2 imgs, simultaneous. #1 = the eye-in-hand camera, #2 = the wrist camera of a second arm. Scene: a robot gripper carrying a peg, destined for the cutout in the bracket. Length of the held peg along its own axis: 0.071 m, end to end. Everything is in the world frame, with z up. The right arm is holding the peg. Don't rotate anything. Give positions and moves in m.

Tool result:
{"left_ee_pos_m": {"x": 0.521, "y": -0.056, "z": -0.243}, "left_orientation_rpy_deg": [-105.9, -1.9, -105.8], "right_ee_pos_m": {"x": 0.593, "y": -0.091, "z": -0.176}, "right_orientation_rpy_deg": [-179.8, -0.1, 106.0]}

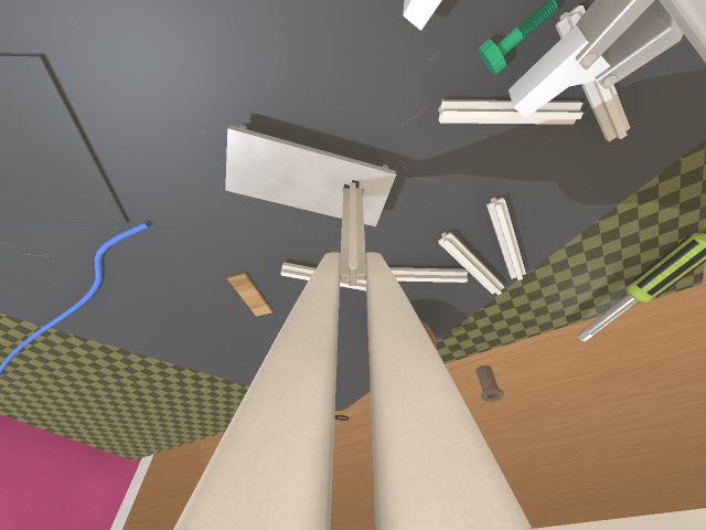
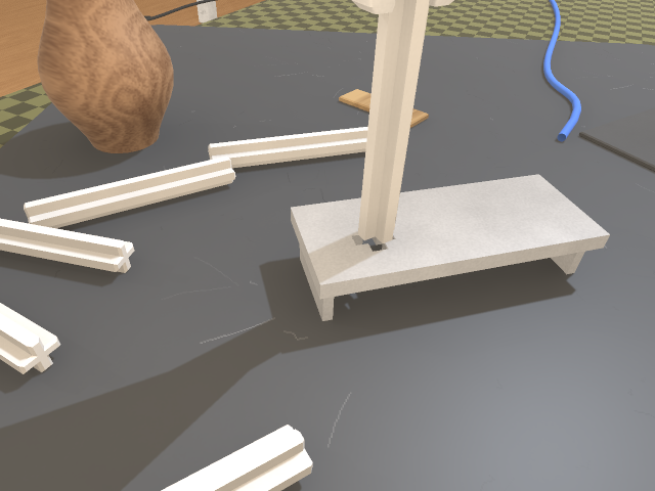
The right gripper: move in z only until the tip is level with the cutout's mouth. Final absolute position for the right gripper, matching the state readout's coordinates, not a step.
{"x": 0.593, "y": -0.091, "z": -0.177}
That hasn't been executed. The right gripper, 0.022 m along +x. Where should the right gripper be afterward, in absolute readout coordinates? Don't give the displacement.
{"x": 0.615, "y": -0.091, "z": -0.176}
